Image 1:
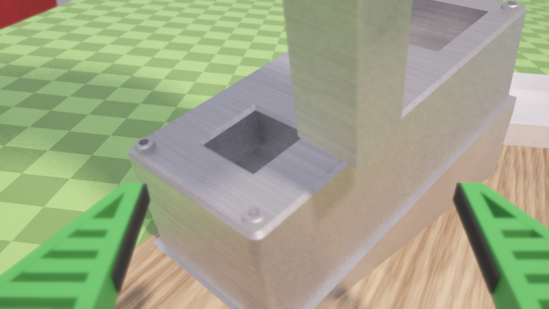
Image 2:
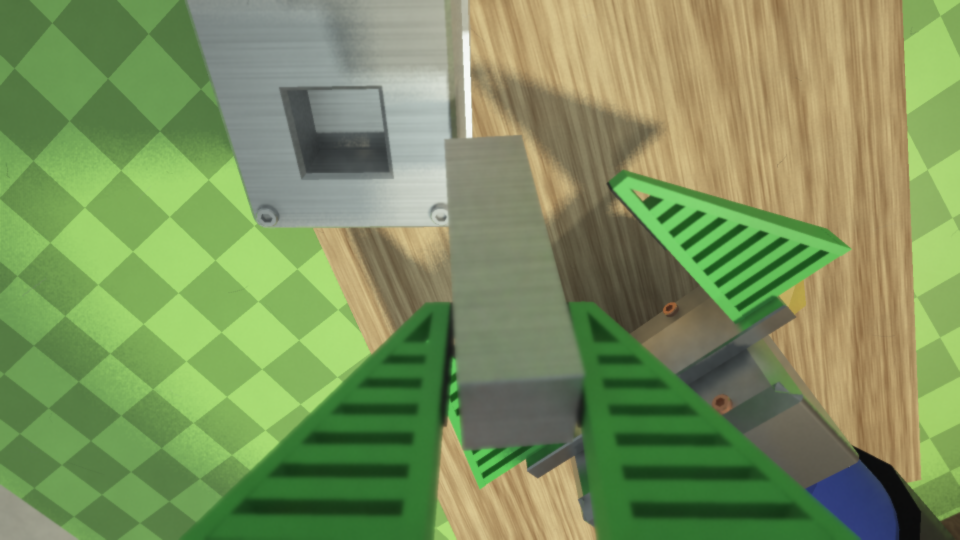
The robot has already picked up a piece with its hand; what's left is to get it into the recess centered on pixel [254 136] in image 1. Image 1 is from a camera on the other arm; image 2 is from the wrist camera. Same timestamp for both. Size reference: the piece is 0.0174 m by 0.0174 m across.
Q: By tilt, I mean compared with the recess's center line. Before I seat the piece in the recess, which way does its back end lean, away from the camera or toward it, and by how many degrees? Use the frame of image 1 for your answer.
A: Toward the camera, by 7.5 degrees.
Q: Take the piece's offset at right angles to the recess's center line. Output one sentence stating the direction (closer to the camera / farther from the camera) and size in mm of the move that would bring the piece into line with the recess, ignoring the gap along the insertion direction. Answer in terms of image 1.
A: Move it 28.2 mm farther from the camera.
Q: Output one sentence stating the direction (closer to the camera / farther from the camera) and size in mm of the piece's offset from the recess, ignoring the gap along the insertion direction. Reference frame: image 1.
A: The piece is 28.2 mm closer to the camera.
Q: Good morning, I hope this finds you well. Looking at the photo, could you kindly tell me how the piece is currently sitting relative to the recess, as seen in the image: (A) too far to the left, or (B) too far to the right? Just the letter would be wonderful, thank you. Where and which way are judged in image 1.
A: B
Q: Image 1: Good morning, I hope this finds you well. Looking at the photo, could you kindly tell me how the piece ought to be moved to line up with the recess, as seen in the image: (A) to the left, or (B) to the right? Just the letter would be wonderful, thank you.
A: A
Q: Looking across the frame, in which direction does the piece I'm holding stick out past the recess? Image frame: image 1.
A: To the right.
